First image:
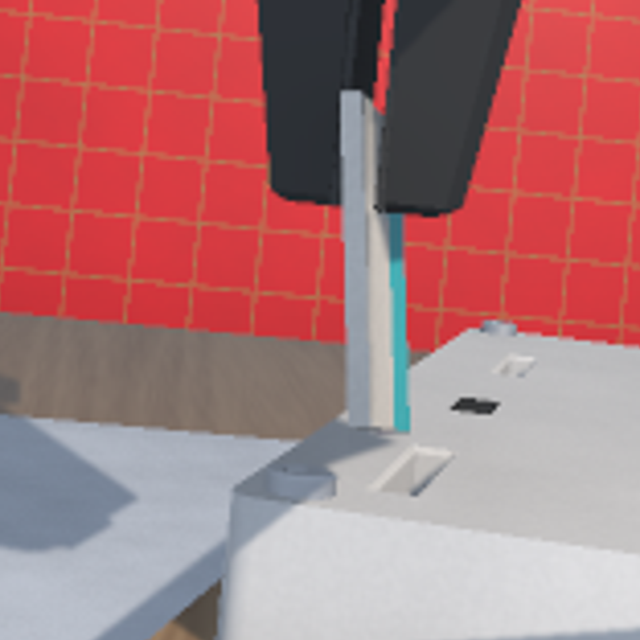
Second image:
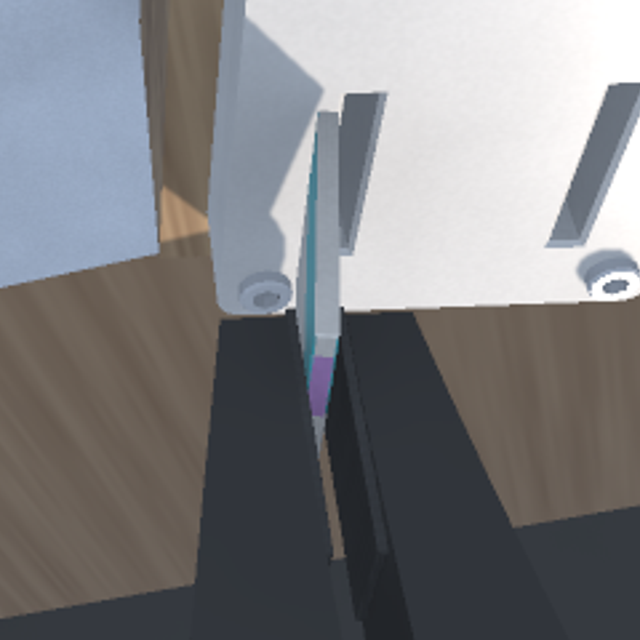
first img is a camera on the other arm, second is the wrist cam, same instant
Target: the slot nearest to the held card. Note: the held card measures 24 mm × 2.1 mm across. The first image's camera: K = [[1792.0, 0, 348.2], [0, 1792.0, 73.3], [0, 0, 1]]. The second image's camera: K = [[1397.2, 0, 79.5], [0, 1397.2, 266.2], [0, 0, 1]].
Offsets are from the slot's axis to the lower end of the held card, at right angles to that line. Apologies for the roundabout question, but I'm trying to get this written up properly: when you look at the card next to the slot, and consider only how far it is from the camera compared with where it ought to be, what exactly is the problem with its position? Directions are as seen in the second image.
It's too close to the camera

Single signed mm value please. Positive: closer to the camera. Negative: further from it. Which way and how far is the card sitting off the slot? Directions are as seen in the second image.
1

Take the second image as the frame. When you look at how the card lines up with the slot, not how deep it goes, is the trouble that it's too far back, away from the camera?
No

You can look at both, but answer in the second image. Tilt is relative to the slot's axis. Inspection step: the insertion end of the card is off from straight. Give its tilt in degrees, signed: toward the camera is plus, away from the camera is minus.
-11.1°

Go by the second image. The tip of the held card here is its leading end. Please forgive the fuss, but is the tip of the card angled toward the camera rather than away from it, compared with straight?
No

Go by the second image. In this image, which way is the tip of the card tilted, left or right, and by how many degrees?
Right, 6.9 degrees

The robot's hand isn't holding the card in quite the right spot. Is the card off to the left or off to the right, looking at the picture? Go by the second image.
It's off to the left.

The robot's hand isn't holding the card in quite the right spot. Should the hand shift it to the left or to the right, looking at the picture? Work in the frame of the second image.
It should shift it to the right.

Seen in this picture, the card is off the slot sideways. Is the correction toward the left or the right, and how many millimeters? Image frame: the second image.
Toward the right, 4 mm
